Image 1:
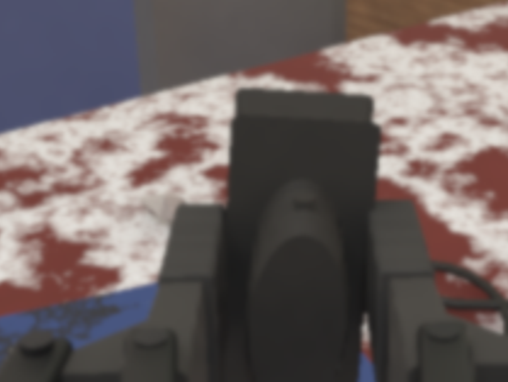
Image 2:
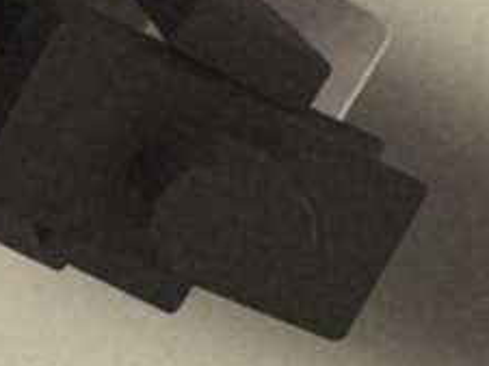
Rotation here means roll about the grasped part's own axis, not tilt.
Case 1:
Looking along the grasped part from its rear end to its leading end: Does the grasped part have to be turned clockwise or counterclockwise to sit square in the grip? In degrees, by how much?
4 degrees counterclockwise

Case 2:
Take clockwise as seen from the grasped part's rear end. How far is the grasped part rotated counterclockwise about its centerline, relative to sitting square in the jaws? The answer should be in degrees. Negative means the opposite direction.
-4

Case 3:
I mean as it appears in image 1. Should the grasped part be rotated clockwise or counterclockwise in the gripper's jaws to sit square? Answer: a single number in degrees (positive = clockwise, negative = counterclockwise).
-4

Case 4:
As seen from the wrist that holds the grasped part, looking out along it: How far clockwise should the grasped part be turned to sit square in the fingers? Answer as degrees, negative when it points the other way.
-4
